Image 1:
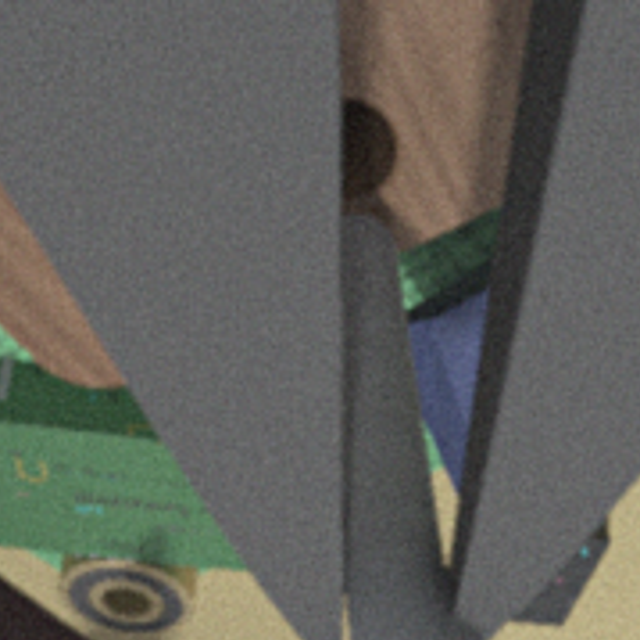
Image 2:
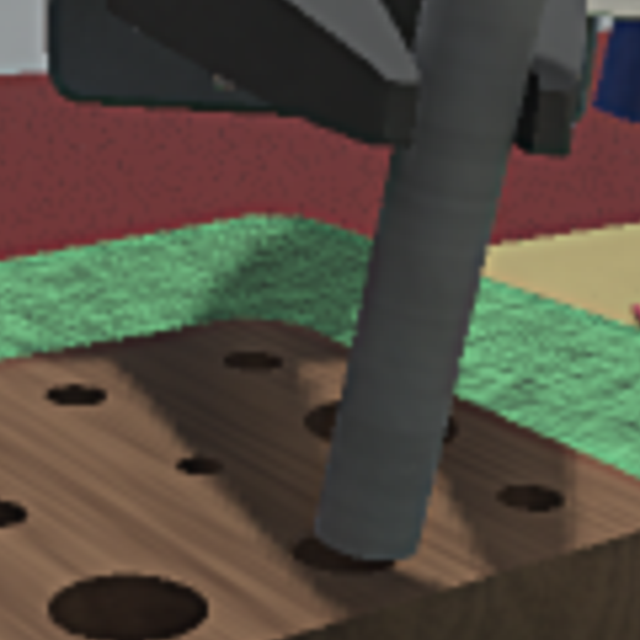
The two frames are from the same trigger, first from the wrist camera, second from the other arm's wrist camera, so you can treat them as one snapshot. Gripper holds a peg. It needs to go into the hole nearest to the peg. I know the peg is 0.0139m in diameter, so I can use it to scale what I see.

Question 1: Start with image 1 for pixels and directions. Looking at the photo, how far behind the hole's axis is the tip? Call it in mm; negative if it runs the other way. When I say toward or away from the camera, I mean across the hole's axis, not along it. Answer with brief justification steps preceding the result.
Image 1: tip at (350, 257), hole at (346, 155)
Image 2: tip at (366, 536), hole at (345, 548)
Let g be the gap along the axis, d the offset away from image 1's camera, and s the offset to the right in image 1
s ≈ 1.2 mm
In image 1 it looks 12.3 mm out along the axis: 0.58 g + 0.81 d - 0.01 s = 12.3
In image 2 it looks 1.7 mm out along the axis: 0.91 g - 0.41 d + 0.06 s = 1.7
Solving: g = 6.5 mm, d = 10.5 mm
=> +10.5

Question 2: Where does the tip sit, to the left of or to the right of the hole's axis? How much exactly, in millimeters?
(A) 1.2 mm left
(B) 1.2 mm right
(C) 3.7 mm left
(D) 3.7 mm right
B

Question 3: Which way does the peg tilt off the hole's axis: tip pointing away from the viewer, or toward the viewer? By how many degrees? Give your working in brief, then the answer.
If it were straight, the peg would be seen about 40° from end-on
It's seen about 41° from end-on
Its back end leans 41 - 40 = 1° away from the viewer, so its tip points toward the viewer
=> Toward, 1°

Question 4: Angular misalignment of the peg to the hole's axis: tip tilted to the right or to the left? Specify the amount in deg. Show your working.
Tip at (350, 257)
50 mm back along its center line: (389, 542)
If it were straight, that would be at (338, 538)
The difference has a component of 51.4 px to the right
At about 7.45 px/mm, that's 51.4 / 7.45 = 6.9 mm
Its back end leans asin(6.9 / 50) = 8° that way, so its tip points to the left
=> Left, 8°
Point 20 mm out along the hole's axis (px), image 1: (341, 261)
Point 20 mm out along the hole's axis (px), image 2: (353, 410)
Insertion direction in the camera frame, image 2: [-0.06, 0.90, 0.43]
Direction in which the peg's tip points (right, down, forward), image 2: [-0.20, 0.89, 0.42]
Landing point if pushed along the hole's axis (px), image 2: (363, 581)
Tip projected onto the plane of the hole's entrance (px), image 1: (351, 226)
